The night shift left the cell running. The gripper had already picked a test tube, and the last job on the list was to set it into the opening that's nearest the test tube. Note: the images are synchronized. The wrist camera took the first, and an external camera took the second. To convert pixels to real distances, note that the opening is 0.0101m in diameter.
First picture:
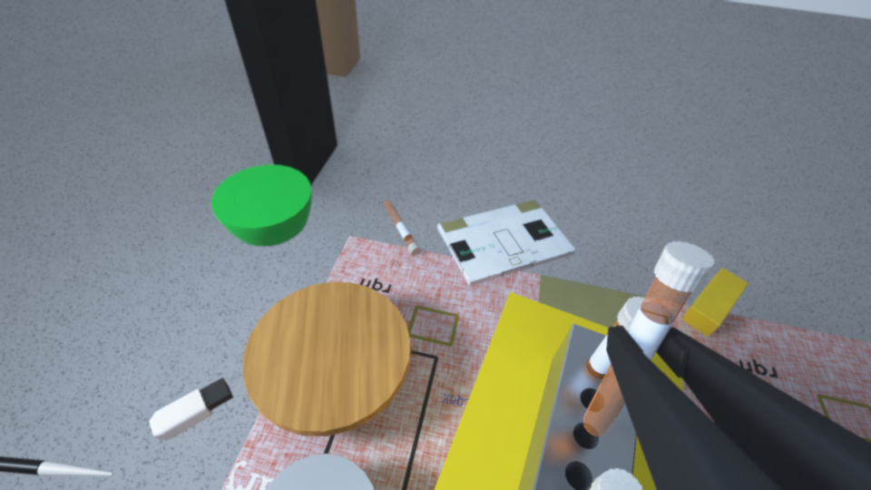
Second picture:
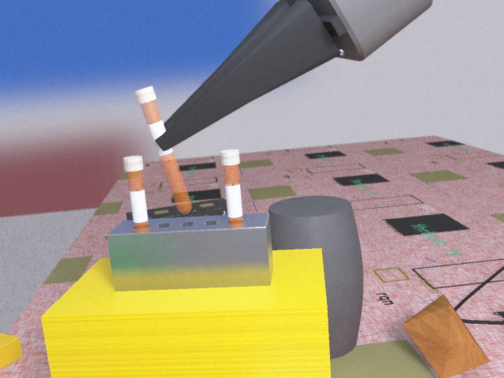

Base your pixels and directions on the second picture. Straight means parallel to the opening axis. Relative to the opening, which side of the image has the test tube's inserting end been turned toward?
Right

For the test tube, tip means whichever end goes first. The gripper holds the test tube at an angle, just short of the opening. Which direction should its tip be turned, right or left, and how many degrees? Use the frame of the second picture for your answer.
Left, 12.9 degrees
